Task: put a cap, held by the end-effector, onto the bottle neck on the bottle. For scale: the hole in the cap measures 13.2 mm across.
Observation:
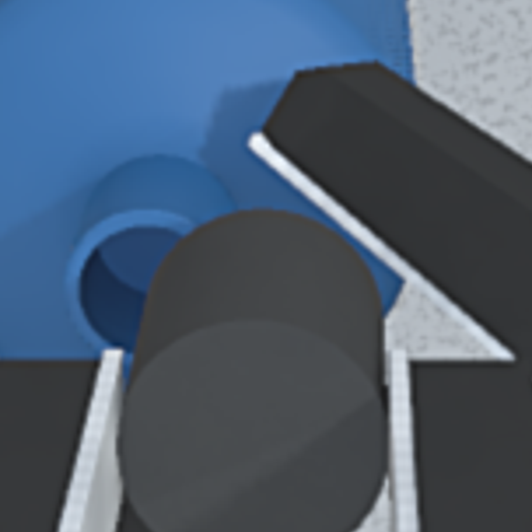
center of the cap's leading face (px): (264, 321)
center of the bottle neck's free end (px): (148, 291)
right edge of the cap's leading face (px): (382, 339)
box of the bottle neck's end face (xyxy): [63, 211, 233, 370]
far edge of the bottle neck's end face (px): (136, 369)
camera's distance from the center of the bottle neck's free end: 16.9 cm
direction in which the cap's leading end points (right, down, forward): [0.00, -0.29, 0.96]
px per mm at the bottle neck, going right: 14.0
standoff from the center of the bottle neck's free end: 0.72 cm
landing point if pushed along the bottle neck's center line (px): (267, 283)
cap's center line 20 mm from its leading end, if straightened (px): (253, 443)
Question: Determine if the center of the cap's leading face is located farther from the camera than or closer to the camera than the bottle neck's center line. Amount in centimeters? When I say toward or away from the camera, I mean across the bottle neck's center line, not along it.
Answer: closer, 0.20 cm
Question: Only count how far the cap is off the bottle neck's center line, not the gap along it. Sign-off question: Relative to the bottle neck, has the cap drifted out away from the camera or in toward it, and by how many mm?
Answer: In toward the camera, 2.0 mm
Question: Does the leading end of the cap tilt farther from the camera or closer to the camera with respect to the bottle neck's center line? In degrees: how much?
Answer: farther, 1 degree
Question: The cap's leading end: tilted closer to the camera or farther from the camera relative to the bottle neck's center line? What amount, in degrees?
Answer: farther, 1 degree
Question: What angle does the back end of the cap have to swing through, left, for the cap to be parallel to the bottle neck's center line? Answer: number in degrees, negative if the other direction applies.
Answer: 0
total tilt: 1 degree
